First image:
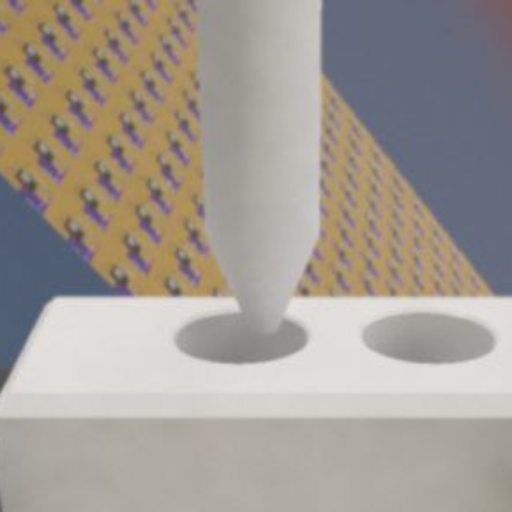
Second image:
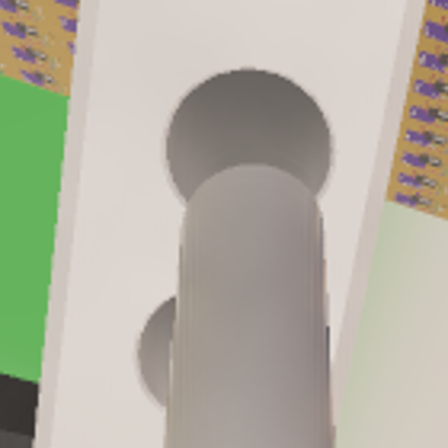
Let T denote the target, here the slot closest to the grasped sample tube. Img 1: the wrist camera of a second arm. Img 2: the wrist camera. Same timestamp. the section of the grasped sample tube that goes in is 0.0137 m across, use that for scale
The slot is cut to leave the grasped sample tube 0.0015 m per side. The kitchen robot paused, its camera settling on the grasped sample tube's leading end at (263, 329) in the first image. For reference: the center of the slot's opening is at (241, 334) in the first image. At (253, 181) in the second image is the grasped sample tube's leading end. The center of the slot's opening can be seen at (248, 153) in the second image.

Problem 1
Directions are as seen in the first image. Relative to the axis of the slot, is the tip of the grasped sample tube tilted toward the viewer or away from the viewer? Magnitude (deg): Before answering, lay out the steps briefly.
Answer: Tip at (263, 329)
30 mm back along its center line: (259, 83)
If it were straight, that would be at (261, 84)
The difference has a component of 1.7 px away from the viewer
At about 1.78 px/mm, that's 1.7 / 1.78 = 1.0 mm
Its back end leans asin(1.0 / 30) = 2° that way, so its tip points toward the viewer
Answer: toward, 2 deg
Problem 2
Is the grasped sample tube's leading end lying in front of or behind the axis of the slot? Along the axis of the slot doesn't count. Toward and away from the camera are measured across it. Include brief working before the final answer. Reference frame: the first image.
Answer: The first image: tip at (263, 329), slot at (241, 334)
The second image: tip at (253, 181), slot at (248, 153)
Let g be the gap along the axis, d the offset away from the first image's camera, and s the offset to the right in the first image
s ≈ 2.8 mm
In the first image it looks 0.5 mm out along the axis: 0.92 g + 0.4 d = 0.5
In the second image it looks 0.8 mm across the axis (right is positive): 1.0 d - 0.02 s = 0.8
Solving: g = 0.2 mm, d = 0.9 mm
Answer: behind
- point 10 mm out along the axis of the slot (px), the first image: (239, 258)
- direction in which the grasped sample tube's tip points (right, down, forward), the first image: [0.01, 0.90, 0.44]
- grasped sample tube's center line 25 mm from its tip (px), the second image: (251, 290)
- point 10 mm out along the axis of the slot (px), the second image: (244, 193)
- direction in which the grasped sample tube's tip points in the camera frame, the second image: [0.03, -0.61, 0.79]
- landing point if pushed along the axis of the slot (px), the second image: (253, 180)
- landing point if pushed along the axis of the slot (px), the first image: (263, 331)
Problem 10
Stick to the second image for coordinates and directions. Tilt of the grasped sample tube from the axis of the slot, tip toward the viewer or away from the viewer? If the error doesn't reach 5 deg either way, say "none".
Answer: none
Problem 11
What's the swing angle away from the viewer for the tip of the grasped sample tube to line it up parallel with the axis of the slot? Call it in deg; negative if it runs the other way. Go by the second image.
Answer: 0
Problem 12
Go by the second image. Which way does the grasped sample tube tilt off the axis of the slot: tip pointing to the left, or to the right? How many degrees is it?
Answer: left, 2 deg
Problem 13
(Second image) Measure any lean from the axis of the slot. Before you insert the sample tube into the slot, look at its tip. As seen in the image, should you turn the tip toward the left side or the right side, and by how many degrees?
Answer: The right side, 2 degrees
